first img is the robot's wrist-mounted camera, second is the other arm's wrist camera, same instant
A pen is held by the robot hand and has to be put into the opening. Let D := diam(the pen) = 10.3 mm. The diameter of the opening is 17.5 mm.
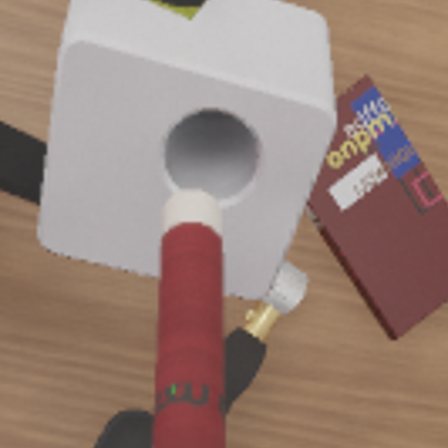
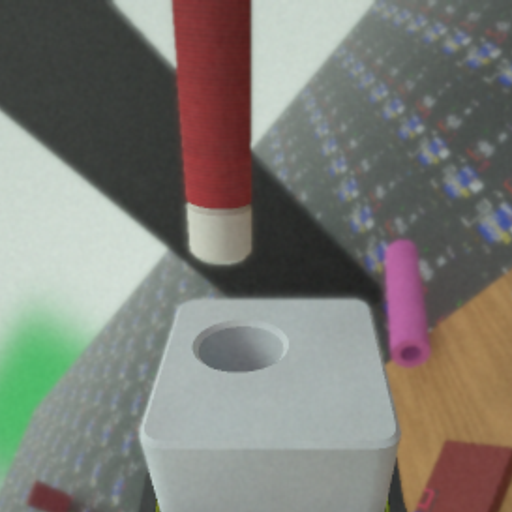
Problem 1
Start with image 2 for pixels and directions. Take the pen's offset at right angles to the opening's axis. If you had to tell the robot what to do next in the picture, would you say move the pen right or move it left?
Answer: I'd say move it right.

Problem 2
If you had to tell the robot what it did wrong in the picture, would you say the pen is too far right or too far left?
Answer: I'd say it's too far left.

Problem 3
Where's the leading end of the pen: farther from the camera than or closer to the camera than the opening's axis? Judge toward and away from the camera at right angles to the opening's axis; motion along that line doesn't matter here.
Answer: closer

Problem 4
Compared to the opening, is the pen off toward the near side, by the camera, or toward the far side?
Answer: Toward the near side, 3.0 mm.
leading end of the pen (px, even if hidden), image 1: [192, 212]
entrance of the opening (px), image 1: [211, 160]
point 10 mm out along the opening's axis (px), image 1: [209, 193]
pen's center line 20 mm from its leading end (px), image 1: [191, 296]
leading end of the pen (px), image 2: [221, 255]
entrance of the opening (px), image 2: [240, 344]
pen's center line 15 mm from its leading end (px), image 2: [217, 154]
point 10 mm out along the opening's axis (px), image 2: [237, 298]
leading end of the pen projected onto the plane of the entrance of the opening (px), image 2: [230, 353]
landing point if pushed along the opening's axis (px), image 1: [196, 146]

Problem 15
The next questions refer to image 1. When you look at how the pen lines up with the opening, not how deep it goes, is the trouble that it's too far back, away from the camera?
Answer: No

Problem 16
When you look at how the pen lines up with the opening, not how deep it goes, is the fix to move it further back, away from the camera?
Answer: Yes

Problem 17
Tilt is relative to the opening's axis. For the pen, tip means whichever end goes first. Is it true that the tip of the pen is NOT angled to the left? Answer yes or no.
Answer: no

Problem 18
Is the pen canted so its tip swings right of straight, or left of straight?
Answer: Left
